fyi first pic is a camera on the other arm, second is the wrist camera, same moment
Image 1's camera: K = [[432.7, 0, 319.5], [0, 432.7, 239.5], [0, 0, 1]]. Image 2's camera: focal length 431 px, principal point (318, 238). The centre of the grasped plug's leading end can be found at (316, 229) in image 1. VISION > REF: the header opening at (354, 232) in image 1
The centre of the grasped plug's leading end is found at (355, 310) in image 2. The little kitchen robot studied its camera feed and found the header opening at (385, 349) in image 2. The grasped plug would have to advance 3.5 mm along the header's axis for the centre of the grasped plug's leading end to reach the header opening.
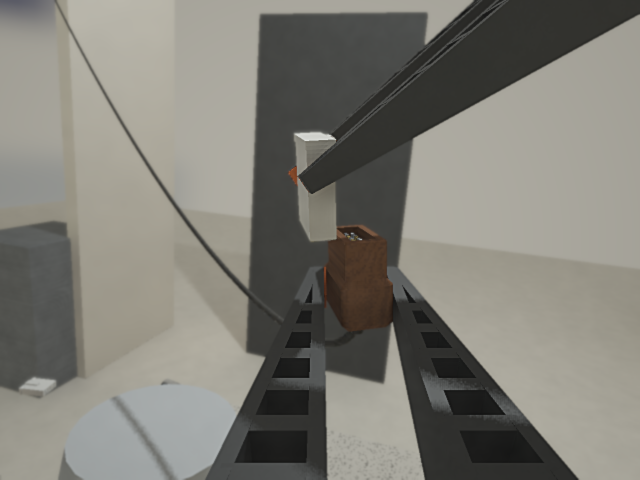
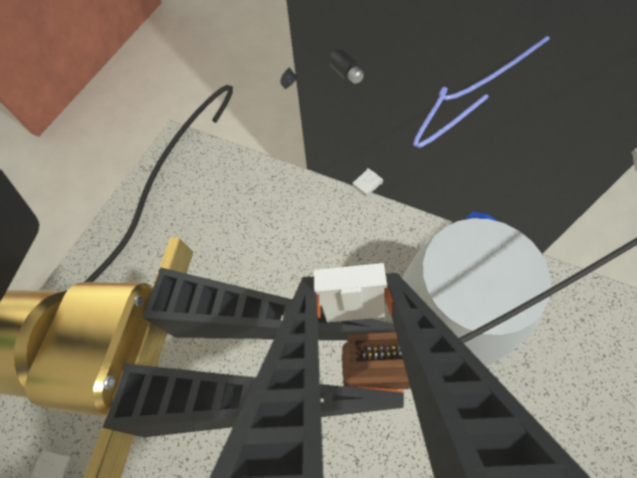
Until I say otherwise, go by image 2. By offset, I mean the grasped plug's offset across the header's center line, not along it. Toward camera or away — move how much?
9 mm toward the camera.
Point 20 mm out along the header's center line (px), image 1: (352, 162)
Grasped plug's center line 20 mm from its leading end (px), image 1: (313, 152)
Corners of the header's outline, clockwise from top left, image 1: (335, 227), (357, 226), (376, 238), (350, 240)
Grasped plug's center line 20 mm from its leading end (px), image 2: (350, 283)
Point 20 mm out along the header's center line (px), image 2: (392, 326)
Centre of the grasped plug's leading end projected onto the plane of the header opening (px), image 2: (354, 314)
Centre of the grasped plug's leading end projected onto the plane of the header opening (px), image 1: (317, 242)
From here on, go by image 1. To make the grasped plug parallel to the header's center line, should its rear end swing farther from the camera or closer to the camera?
Farther
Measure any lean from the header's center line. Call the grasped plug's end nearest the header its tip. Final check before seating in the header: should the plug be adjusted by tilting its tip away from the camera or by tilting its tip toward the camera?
It should be adjusted by tilting its tip 6.4° toward the camera.
